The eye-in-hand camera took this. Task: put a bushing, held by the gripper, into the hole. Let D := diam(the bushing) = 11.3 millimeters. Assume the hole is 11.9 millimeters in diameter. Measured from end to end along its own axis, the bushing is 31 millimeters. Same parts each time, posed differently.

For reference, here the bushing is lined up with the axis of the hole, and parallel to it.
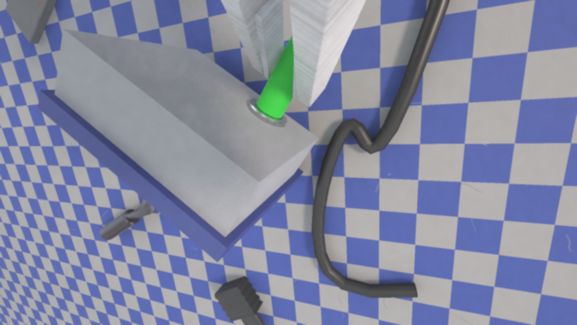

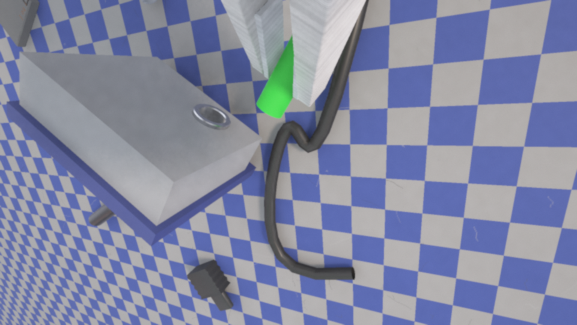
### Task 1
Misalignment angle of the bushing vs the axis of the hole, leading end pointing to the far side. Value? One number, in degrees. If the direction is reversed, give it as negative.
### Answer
-3.0
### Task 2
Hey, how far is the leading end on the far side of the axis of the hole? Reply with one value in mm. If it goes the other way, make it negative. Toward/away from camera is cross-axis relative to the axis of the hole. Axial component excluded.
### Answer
-11.1
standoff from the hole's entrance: 18.8 mm

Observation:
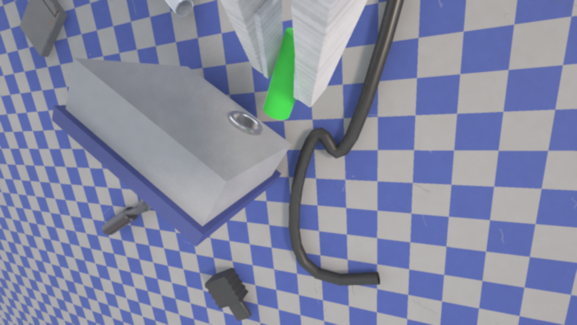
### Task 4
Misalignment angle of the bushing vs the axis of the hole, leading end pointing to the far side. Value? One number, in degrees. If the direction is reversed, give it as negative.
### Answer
13.2
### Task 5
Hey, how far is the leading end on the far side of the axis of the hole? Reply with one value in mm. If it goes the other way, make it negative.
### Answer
-11.3
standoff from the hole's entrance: 14.7 mm

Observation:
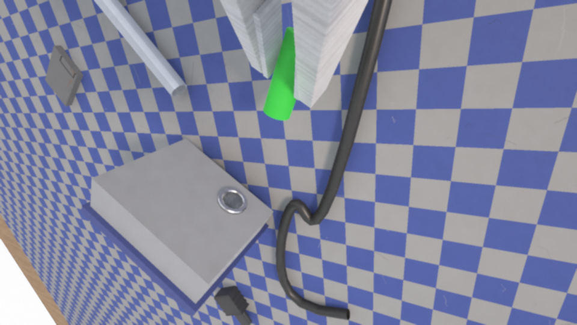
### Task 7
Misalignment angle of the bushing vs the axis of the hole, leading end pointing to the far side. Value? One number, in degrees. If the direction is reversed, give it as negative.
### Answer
-2.2
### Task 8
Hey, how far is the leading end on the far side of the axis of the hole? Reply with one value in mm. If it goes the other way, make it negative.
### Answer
-5.6
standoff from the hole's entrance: 62.7 mm

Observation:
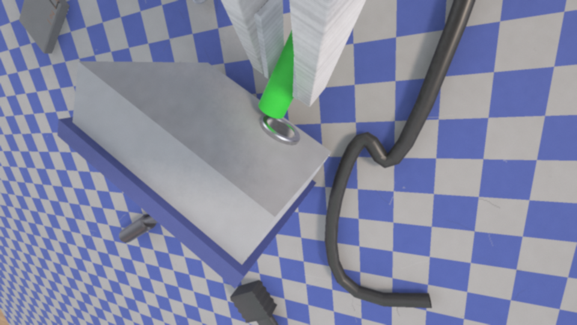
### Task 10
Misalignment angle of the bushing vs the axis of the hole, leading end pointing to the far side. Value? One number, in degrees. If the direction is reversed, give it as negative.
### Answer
3.9
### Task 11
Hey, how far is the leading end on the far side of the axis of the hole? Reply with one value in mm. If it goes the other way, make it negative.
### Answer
5.0
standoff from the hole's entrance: 2.2 mm

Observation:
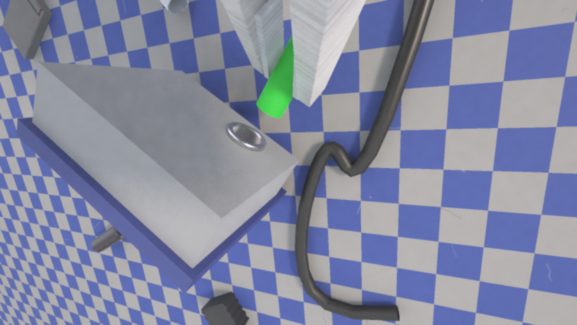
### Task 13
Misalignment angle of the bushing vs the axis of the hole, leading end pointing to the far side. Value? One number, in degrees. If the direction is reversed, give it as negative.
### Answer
0.2
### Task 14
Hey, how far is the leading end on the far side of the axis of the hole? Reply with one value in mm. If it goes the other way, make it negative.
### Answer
4.3
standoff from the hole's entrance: 11.8 mm

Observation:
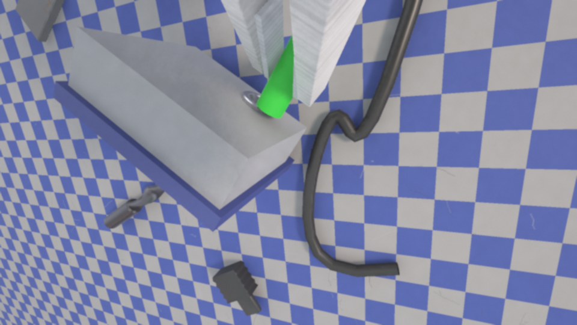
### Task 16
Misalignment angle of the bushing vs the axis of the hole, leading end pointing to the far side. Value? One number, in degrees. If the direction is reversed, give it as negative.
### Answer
0.0
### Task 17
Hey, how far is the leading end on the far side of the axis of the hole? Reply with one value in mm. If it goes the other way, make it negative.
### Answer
-11.6
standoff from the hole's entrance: 2.2 mm

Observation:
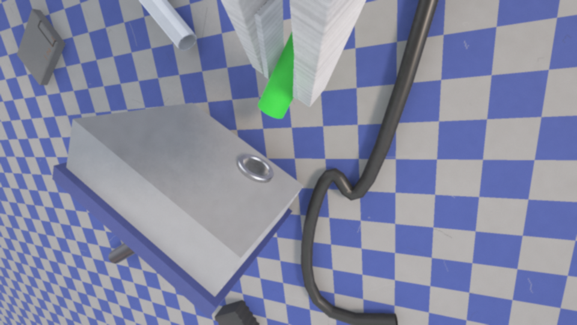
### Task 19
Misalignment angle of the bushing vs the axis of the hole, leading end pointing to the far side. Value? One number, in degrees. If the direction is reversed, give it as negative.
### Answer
1.2
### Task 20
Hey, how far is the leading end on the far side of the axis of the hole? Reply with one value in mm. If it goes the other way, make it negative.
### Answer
1.5
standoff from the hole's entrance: 24.9 mm
